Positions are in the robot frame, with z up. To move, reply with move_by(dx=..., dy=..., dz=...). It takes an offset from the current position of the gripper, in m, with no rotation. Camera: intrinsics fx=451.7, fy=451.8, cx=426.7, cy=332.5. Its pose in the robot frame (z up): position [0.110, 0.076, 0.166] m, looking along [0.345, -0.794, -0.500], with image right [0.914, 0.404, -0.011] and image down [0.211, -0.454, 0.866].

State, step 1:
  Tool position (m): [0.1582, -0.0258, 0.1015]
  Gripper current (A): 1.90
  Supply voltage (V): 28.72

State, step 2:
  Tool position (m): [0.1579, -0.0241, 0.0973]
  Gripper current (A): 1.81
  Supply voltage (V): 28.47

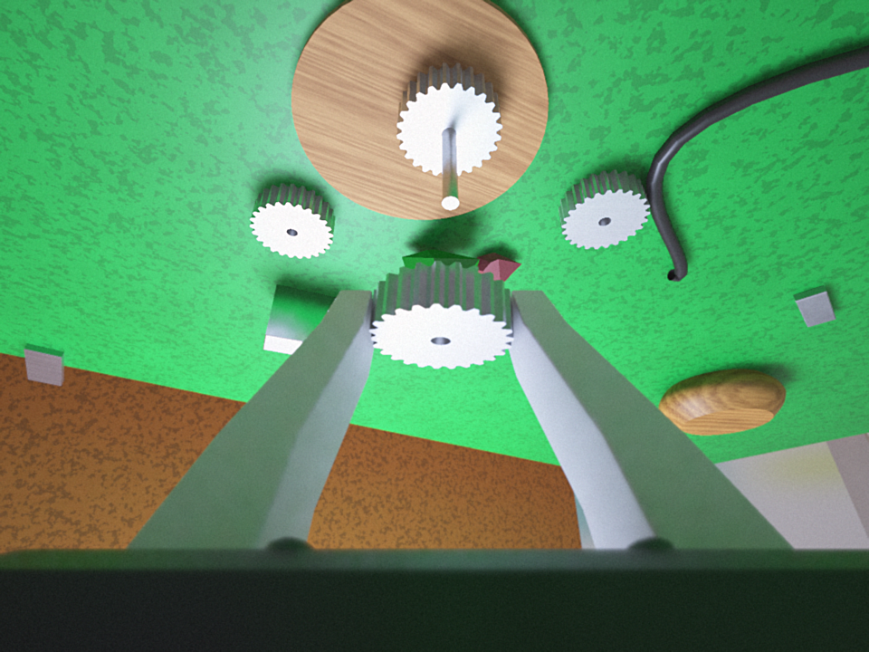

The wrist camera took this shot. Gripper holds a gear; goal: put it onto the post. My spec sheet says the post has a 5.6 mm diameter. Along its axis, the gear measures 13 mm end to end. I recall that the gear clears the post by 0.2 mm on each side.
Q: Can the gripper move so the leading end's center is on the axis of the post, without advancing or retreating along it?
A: move_by(dx=0.0039, dy=-0.0011, dz=0.0000)
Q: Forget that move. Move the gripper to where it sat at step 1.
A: move_by(dx=0.0003, dy=-0.0017, dz=0.0042)
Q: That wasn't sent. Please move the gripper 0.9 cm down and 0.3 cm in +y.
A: move_by(dx=0.0000, dy=0.0030, dz=-0.0090)
